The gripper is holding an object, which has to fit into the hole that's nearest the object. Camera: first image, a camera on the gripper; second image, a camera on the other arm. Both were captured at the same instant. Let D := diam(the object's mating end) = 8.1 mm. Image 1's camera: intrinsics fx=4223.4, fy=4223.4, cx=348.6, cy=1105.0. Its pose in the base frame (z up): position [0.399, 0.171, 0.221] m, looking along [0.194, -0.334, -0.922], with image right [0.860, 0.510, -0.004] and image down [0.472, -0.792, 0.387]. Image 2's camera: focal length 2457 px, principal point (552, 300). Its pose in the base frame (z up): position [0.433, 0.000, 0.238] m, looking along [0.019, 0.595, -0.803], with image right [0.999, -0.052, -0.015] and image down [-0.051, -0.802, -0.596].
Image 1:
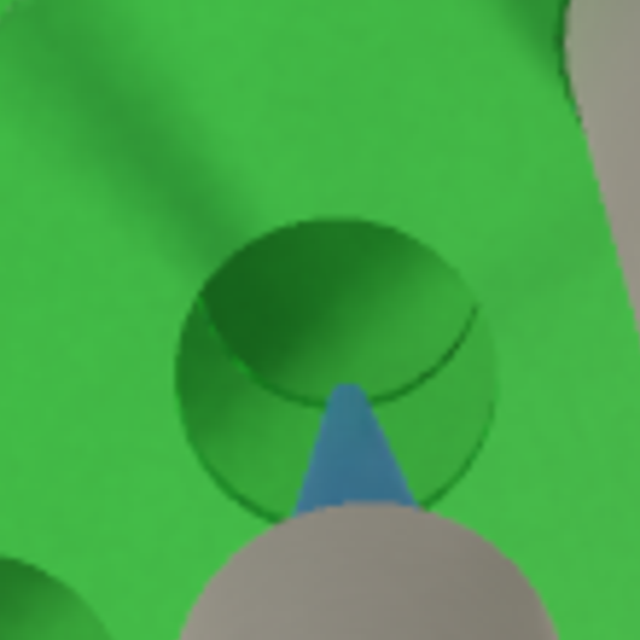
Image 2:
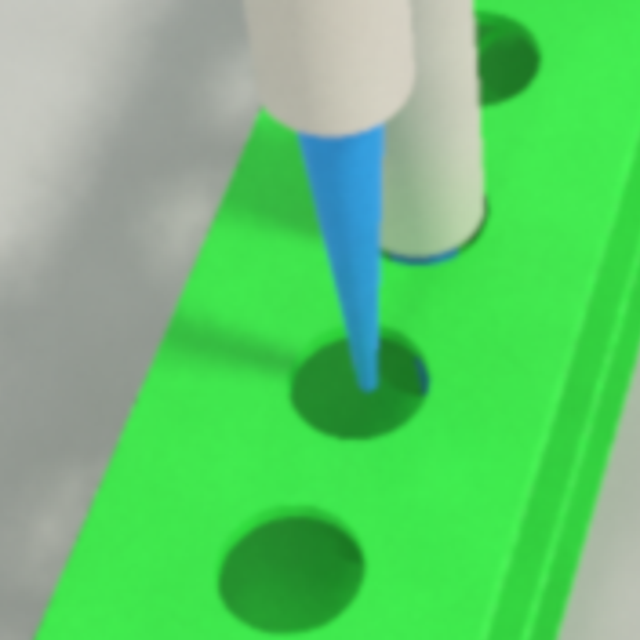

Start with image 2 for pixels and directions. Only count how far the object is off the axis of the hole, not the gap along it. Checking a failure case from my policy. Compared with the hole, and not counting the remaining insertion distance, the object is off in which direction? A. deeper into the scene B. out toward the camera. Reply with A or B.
B

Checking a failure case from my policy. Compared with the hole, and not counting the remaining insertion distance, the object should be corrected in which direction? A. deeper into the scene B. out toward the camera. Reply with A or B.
A

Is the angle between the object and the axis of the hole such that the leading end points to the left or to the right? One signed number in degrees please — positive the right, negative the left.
-1

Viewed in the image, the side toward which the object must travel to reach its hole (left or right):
Left

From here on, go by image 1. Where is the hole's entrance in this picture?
(336, 379)

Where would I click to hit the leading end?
(347, 401)

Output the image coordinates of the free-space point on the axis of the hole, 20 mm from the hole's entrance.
(332, 500)

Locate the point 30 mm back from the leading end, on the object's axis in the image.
(361, 589)

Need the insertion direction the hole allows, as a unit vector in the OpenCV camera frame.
[0.00, -0.39, 0.92]

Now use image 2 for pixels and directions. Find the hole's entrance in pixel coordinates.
(358, 380)

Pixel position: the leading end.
(367, 383)

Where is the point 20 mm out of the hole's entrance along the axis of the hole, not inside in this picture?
(341, 253)

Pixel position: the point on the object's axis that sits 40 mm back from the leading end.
(337, 103)

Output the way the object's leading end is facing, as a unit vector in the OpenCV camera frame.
[0.00, 0.61, 0.79]

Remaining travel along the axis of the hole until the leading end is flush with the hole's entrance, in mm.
0.2 mm

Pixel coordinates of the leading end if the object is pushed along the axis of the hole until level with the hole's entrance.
(368, 384)

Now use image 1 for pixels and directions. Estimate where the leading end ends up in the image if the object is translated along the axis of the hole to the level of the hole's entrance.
(347, 400)

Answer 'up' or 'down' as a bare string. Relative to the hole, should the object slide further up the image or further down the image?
up

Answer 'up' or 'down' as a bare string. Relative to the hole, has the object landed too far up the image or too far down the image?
down
